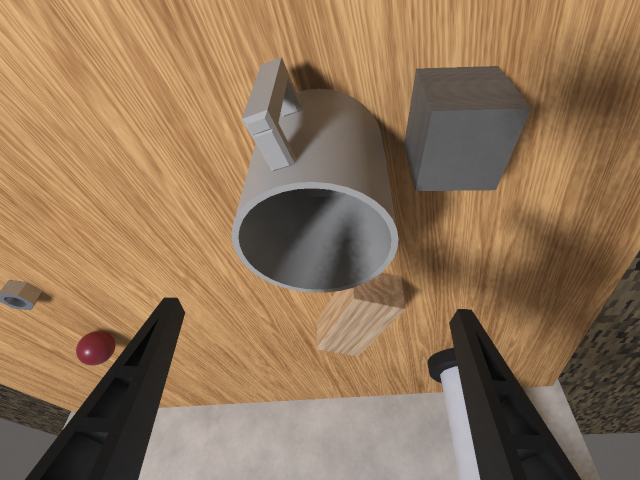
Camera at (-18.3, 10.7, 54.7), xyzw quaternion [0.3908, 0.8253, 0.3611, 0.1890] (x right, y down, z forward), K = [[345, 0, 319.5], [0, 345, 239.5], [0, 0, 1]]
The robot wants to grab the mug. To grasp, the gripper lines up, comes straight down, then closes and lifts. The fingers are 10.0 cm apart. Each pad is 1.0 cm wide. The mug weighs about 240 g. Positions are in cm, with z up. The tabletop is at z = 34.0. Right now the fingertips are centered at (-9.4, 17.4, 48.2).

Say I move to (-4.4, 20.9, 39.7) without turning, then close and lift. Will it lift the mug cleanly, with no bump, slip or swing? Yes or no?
No
